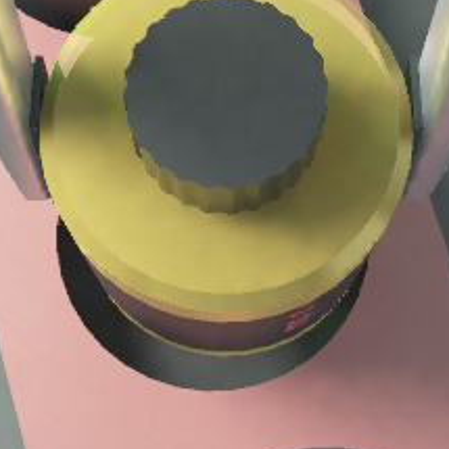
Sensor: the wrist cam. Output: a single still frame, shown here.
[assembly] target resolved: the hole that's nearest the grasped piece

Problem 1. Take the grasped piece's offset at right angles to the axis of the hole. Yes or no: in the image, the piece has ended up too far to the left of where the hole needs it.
No
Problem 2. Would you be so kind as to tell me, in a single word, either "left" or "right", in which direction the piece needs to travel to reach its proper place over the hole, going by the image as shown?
left
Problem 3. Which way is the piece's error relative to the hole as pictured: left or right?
Right
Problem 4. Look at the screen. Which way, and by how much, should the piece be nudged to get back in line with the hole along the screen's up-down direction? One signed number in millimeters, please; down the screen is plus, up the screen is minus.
+2.9 mm
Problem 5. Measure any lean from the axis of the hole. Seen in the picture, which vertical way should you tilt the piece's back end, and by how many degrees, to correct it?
Up, 2°
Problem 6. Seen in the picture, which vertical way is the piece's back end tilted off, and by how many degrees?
Down, 2°
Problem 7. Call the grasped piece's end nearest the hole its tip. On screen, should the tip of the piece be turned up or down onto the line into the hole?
down
